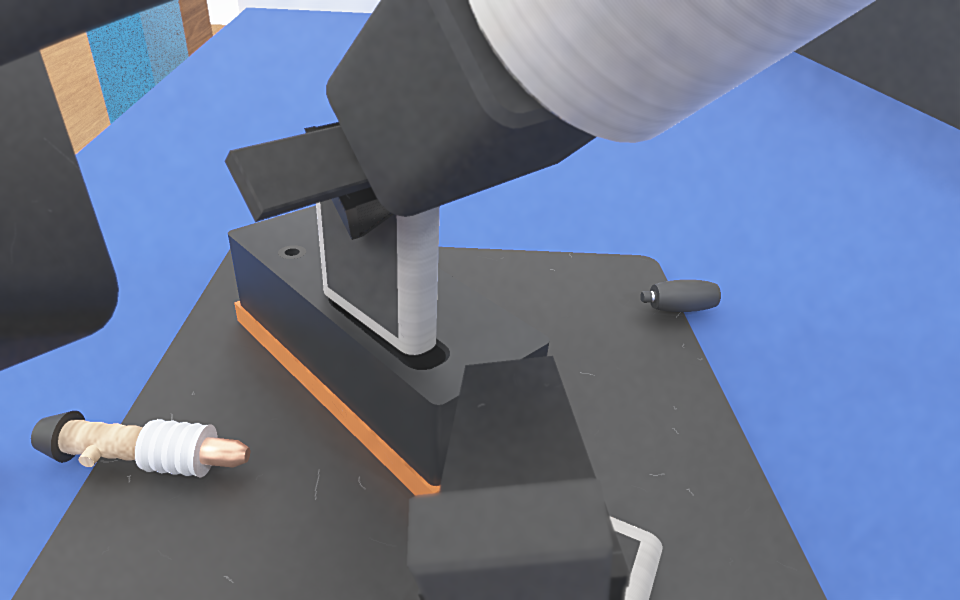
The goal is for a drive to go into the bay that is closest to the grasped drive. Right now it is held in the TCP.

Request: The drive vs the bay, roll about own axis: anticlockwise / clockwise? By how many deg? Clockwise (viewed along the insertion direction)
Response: Anticlockwise, 2°

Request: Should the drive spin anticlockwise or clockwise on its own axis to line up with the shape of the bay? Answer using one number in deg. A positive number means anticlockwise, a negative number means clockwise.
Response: -2

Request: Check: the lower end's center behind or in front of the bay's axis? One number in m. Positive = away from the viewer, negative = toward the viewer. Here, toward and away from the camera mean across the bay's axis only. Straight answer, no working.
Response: 0.0046

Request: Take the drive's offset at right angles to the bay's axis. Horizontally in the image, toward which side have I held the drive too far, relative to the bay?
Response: The left.

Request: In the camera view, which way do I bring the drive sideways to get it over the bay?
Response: To the right
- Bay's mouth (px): [386, 324]
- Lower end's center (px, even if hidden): [377, 315]
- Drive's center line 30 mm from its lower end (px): [374, 243]
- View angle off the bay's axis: 54°
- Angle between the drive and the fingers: 46°
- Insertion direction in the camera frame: [-0.06, 0.83, 0.55]
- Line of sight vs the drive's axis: 55°
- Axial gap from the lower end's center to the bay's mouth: 0.0008 m
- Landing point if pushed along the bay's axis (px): [377, 317]
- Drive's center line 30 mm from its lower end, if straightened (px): [374, 243]
